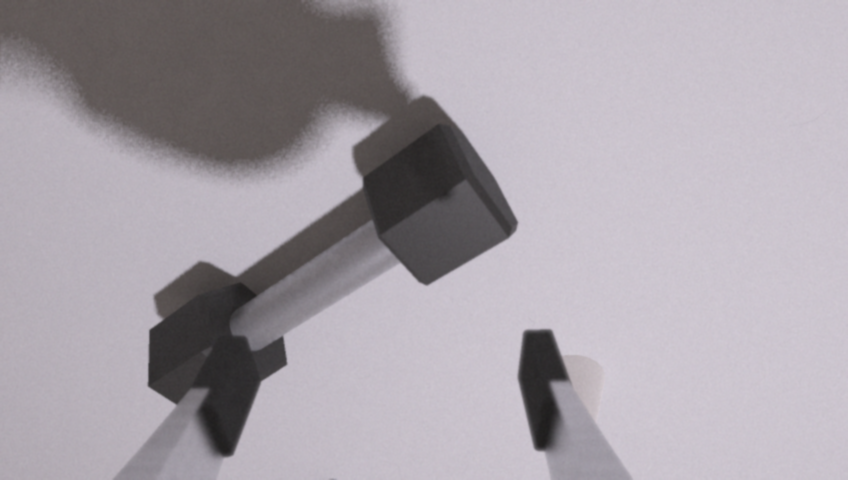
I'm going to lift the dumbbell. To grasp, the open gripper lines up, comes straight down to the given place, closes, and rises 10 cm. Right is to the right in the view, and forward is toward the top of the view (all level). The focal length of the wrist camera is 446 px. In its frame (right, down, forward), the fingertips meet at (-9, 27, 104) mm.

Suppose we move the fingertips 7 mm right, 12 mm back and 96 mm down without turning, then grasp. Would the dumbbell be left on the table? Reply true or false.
true

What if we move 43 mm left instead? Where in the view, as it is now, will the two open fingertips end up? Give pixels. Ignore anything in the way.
(70, 361) and (333, 356)

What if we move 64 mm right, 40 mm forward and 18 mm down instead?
(534, 168) and (814, 161)
